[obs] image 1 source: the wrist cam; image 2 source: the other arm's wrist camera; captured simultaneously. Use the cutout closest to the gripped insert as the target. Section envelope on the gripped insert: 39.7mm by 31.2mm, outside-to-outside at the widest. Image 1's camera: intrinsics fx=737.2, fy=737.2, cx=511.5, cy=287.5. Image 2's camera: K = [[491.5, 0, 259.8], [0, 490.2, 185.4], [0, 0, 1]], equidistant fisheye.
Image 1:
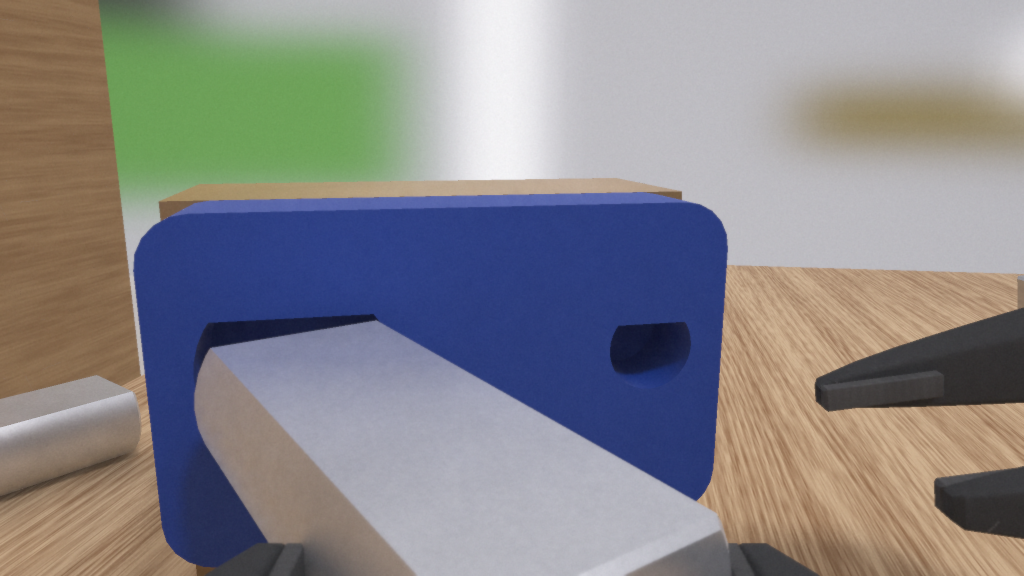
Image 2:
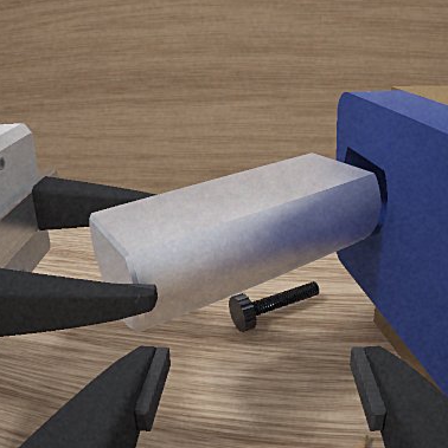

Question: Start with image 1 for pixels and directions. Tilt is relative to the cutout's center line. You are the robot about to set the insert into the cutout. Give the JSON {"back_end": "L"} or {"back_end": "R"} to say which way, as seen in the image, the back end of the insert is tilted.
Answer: {"back_end": "R"}
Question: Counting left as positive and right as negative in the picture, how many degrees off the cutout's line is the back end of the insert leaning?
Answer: -22°
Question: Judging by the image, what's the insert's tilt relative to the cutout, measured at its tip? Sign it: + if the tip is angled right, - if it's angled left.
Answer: -22°
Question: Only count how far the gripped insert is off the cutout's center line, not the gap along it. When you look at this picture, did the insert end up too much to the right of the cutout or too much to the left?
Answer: right
